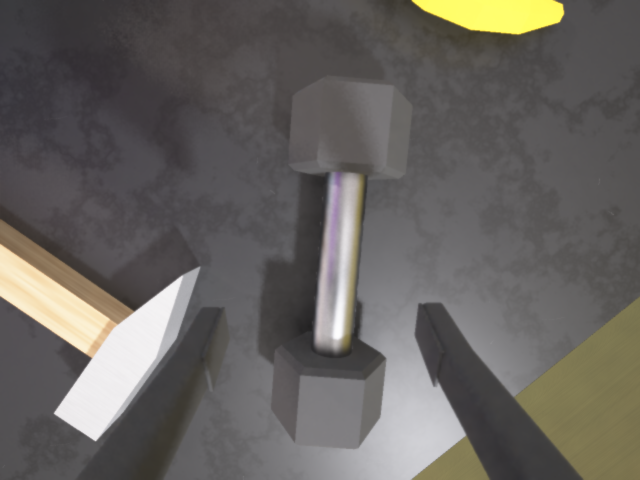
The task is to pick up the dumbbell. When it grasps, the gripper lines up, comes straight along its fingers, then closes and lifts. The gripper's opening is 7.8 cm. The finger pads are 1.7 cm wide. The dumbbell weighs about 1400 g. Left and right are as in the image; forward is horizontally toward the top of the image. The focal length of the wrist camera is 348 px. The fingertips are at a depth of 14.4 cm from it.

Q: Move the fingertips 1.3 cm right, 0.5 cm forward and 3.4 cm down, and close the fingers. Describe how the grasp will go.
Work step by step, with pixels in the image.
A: Open fingertips: [270, 291] and [424, 288]
Their height above the table: 4.9 cm
Way in: clear.
Between the pads: nothing. They close 0.7 cm short of it.
Answer: The fingers miss it, and close on air.

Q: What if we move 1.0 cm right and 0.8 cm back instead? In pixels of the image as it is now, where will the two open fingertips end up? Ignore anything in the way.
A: [252, 342] and [439, 338]

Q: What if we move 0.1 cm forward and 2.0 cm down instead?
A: [238, 306] and [404, 303]

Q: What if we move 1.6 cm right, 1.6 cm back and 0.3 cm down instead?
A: [267, 356] and [449, 353]

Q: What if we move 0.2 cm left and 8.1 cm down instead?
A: [257, 280] and [377, 278]
